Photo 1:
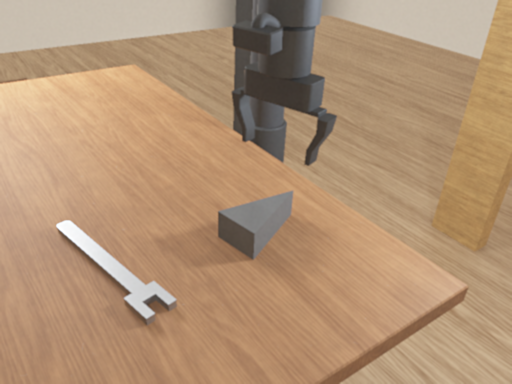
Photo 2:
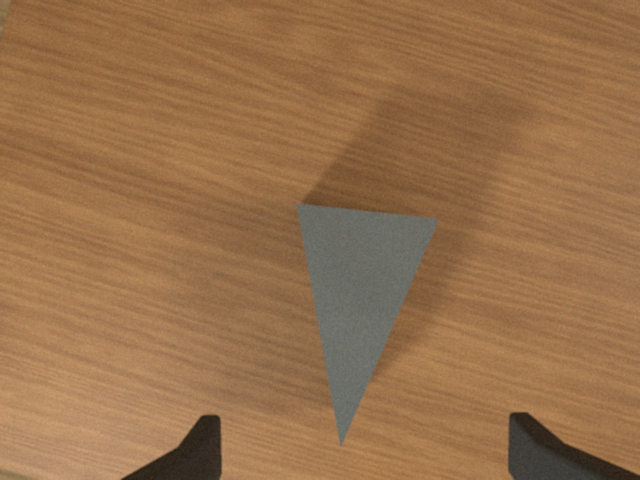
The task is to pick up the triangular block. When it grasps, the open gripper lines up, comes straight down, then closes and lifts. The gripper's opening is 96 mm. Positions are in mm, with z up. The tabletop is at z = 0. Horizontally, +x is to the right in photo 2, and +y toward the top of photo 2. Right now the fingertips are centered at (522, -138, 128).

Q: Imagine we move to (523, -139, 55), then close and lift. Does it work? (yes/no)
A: no

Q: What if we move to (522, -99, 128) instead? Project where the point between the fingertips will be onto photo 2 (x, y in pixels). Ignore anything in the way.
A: (365, 330)

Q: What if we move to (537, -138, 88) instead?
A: (393, 397)

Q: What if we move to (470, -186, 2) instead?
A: (259, 416)
